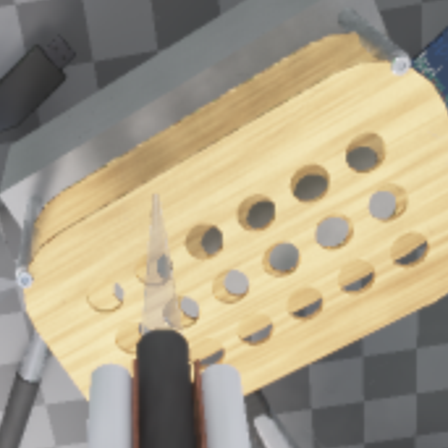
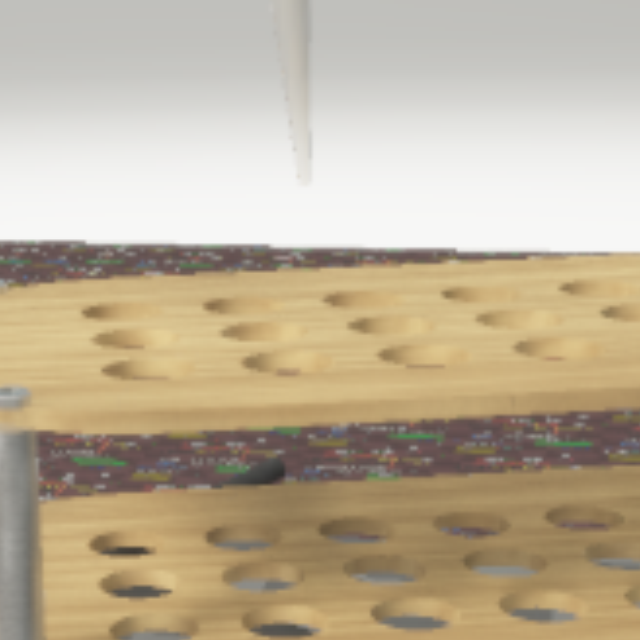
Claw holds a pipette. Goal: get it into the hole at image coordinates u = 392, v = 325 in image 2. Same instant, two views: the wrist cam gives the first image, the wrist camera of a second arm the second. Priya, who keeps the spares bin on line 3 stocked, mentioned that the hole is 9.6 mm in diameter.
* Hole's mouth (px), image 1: [230, 286]
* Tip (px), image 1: [155, 196]
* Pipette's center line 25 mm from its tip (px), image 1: [158, 261]
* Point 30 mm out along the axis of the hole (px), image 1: [246, 345]
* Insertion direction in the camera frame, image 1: [-0.02, -0.55, 0.83]
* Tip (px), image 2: [305, 183]
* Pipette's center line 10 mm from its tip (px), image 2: [298, 103]
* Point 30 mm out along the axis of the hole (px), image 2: [400, 38]
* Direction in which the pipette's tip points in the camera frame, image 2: [0.14, 0.85, 0.51]
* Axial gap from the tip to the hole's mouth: 10.7 mm
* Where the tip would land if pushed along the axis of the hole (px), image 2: [304, 269]
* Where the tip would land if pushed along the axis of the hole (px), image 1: [153, 180]
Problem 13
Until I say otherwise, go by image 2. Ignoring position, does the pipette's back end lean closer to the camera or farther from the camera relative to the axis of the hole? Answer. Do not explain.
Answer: Closer
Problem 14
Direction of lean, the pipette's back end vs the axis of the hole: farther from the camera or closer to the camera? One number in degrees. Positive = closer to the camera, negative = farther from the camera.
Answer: 10
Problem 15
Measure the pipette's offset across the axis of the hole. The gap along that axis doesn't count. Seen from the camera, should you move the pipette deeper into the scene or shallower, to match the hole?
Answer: Shallower
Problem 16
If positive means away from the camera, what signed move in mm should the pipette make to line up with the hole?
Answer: -32.4 mm
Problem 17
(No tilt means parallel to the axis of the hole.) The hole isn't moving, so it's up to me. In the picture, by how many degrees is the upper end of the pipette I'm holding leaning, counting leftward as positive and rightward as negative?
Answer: 5°
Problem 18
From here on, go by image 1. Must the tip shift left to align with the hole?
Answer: No
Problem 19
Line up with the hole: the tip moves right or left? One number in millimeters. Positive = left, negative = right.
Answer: -12.4
